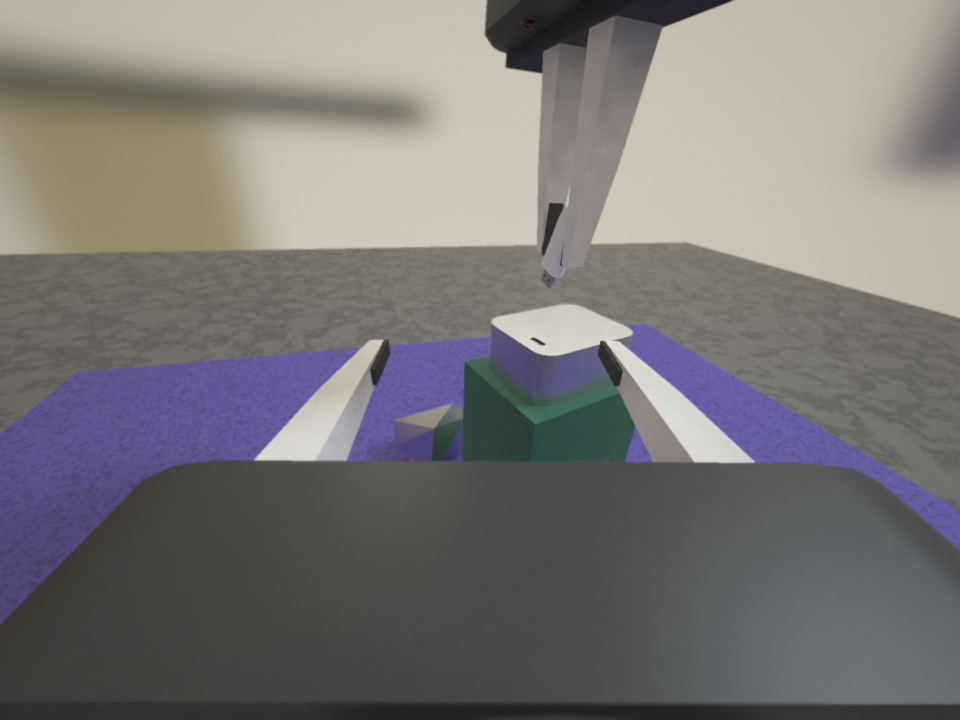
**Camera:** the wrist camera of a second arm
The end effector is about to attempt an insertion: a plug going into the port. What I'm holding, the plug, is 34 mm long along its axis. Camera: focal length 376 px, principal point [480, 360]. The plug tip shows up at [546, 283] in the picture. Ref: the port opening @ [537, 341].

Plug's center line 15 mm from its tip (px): [558, 254]
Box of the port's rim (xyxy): [530, 337, 545, 345]
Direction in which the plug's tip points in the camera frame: [-0.22, 0.70, 0.68]
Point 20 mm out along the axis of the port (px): [543, 299]
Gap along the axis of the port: 23.6 mm
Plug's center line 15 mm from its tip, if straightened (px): [550, 250]
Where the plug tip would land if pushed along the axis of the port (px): [540, 331]
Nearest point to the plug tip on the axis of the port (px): [544, 291]

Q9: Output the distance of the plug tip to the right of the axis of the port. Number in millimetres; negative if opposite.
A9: 0.5

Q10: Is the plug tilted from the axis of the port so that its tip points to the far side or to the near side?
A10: Far side

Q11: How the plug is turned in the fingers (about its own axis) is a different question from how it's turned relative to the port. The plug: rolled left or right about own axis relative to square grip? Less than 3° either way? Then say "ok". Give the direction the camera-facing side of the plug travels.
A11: Right

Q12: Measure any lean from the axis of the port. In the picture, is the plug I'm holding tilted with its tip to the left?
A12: Yes

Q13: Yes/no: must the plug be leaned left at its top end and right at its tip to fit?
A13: yes

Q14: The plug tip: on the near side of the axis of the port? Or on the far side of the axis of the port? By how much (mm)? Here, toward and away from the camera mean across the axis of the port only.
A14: Far side, 11.6 mm

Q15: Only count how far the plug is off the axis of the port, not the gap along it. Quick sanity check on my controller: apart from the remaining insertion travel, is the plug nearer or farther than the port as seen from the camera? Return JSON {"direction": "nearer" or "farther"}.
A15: {"direction": "farther"}

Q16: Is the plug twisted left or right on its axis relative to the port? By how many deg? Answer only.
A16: Left, 4°
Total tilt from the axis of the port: 19°
